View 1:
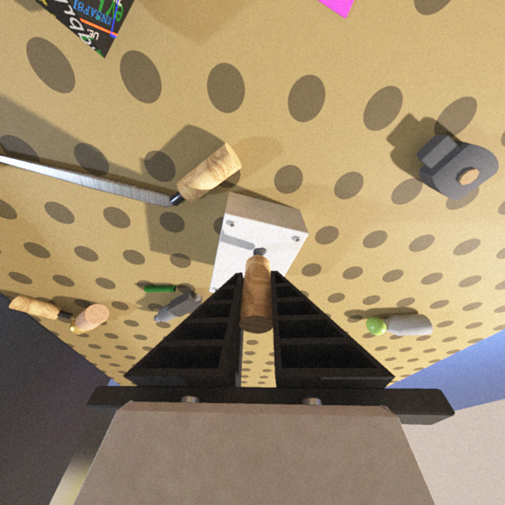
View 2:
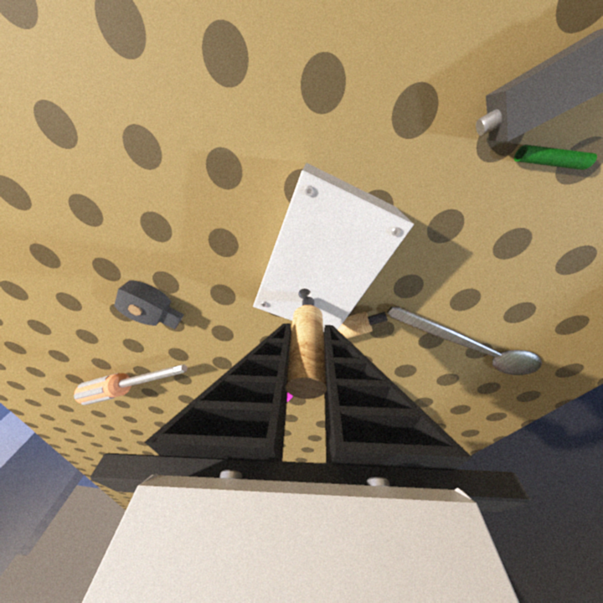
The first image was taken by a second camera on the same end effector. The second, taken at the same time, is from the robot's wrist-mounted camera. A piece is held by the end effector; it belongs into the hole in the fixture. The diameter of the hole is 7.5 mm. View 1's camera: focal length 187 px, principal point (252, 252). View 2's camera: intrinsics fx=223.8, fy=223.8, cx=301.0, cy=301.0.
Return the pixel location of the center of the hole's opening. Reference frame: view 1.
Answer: (261, 251)
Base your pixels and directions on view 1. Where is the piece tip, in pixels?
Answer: (258, 251)
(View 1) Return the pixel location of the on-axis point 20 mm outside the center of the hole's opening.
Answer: (262, 273)
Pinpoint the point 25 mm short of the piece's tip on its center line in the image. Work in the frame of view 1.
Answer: (257, 280)
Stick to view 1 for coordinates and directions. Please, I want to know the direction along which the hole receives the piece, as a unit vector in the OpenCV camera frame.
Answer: [0.00, -0.66, 0.75]
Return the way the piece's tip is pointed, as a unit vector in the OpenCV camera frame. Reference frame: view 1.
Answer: [0.04, -0.63, 0.78]
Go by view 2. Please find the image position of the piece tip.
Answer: (308, 300)
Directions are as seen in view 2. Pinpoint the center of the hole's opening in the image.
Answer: (304, 293)
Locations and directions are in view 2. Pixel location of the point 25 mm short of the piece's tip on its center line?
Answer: (307, 334)
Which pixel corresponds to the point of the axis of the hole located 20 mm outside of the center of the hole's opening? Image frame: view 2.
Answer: (302, 317)
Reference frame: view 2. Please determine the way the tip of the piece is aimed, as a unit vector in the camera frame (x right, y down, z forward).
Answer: [0.04, -0.63, 0.78]
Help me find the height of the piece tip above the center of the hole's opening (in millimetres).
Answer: 2.8
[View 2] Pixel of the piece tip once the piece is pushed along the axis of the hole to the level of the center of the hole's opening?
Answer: (308, 297)
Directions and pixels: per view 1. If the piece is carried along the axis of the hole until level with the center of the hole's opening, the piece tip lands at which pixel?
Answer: (258, 248)
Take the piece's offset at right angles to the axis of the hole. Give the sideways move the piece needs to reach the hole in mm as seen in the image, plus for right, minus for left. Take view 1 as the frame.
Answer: +2.3 mm
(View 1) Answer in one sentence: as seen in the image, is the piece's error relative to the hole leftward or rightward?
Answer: Its error is leftward.
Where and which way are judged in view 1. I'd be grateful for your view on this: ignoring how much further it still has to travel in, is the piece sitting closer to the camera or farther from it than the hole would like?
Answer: closer
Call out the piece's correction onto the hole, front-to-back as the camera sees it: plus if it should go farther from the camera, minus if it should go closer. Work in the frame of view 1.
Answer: +2.5 mm
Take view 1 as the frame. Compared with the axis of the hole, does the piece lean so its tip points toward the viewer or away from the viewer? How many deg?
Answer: 2° away
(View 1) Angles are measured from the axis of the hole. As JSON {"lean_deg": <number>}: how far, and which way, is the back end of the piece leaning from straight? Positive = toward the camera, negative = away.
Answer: {"lean_deg": 2}
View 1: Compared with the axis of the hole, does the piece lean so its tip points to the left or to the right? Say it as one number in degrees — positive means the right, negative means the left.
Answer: +2
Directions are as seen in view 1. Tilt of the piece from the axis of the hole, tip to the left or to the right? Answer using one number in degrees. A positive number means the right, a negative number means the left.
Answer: +2
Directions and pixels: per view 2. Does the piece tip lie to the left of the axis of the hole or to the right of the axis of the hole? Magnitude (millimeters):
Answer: 2.3 mm right
